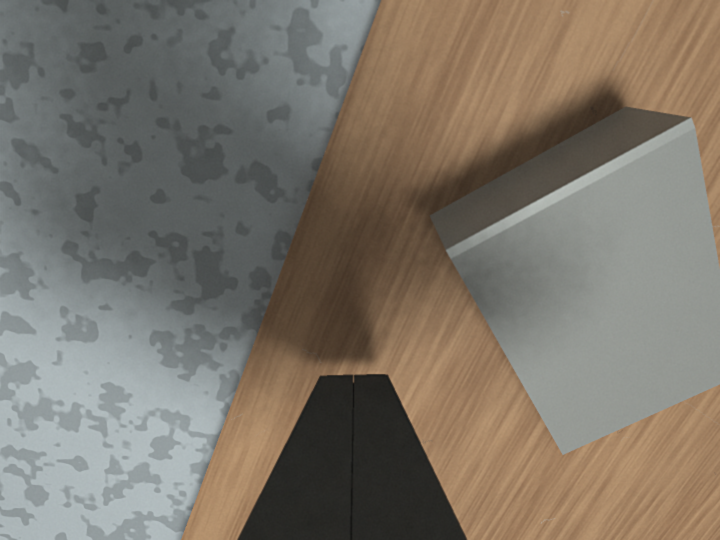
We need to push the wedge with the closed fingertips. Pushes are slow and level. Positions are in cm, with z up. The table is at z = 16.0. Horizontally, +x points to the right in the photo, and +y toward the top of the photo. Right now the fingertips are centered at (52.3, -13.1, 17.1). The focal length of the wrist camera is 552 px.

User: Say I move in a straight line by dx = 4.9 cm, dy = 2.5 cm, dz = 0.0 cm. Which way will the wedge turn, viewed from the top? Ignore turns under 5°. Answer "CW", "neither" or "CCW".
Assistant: neither

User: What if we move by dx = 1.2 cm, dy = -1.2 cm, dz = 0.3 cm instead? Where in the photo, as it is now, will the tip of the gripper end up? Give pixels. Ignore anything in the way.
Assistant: (404, 437)

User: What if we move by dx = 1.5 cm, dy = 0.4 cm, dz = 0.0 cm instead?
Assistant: (417, 368)
